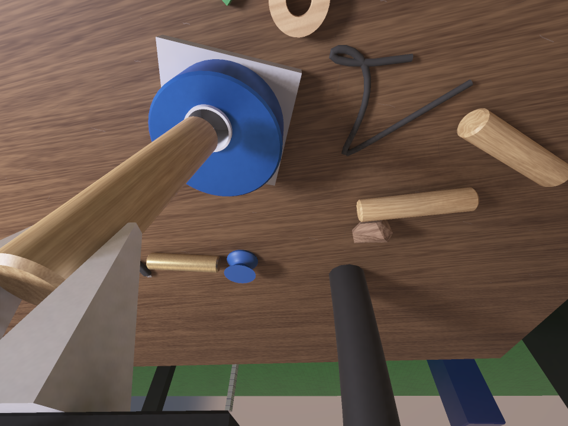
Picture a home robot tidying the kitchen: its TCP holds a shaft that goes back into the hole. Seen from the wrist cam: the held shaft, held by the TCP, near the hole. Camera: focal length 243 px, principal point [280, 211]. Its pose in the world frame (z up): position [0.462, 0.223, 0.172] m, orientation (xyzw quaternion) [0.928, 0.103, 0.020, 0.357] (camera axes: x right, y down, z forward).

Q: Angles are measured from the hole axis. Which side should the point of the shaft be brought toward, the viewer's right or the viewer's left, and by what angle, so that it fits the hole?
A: The viewer's left, 6.6°
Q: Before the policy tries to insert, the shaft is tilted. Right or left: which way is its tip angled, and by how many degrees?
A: Right, 6.6 degrees
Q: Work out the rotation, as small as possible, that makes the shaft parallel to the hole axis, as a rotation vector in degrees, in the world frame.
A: [2, 7, 0]
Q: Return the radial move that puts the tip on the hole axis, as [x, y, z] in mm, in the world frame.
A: [0.8, -3.5, 0.0]
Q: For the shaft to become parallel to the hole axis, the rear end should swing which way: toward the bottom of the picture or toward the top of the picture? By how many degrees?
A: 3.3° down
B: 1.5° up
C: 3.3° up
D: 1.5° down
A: A
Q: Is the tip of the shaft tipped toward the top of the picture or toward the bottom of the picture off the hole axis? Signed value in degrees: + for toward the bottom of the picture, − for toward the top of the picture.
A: 3.3
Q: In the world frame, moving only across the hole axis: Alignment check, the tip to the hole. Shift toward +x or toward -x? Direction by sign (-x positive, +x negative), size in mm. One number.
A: -0.8
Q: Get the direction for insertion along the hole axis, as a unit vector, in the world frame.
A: [0.00, 0.00, -1.00]
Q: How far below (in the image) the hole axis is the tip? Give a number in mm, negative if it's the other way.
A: -3.6
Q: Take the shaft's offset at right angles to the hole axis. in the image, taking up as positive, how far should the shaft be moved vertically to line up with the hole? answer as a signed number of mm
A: -3.6 mm
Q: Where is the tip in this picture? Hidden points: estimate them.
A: [200, 135]
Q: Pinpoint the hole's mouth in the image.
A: [207, 130]
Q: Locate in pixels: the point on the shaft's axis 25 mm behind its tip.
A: [181, 152]
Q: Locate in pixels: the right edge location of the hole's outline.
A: [228, 131]
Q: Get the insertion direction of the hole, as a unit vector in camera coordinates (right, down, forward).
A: [0.04, -0.67, 0.74]
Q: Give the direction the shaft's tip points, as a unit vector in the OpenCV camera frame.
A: [0.15, -0.62, 0.77]
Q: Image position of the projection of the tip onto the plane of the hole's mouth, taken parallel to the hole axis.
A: [206, 125]
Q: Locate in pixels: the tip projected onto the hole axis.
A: [201, 140]
